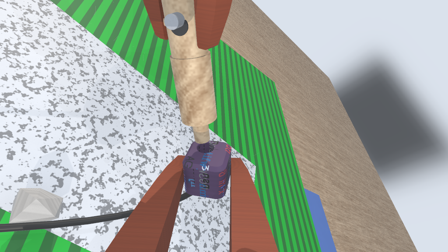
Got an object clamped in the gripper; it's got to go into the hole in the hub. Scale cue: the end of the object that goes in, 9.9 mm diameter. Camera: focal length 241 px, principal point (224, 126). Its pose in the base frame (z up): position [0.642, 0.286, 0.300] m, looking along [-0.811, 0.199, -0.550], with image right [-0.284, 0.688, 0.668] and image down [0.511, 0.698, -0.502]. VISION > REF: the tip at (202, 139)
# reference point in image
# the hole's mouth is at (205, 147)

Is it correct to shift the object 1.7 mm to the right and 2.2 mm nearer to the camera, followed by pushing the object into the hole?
Not yet. That move goes the wrong way. Swing the object's back end 5° to the right and 3° nearer to the camera, pivoting on its tip. Shift the object 1.7 mm to the right and 2.2 mm further from the camera. Then push it straight in.

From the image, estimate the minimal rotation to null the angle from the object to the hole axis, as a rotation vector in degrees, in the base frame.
[-6, 1, 1]

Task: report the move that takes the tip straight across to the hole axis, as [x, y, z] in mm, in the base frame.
[-2.7, 0.6, 0.6]

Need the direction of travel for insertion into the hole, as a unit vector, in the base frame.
[0.00, 0.68, -0.73]

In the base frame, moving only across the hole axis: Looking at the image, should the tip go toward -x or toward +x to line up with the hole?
-x

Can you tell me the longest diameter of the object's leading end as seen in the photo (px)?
15

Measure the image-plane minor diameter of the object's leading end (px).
8

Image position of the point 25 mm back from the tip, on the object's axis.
(197, 103)

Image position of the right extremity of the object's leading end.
(209, 138)

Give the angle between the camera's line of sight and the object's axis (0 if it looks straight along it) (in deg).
58

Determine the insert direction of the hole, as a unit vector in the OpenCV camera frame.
[-0.02, 0.84, 0.54]

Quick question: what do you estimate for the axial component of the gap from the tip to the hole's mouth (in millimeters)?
8.0

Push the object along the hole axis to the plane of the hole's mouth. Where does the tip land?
(202, 149)

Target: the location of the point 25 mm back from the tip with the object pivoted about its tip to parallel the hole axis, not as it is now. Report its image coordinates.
(201, 104)
